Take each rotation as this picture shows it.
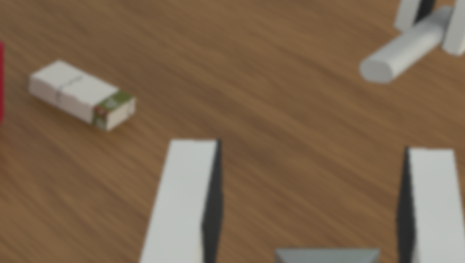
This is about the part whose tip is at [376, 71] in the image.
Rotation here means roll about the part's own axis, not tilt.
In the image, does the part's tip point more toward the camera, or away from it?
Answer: Toward
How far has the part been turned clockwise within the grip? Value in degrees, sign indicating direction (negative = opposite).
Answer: -18
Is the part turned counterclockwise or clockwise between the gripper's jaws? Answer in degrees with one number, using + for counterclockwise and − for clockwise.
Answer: 18
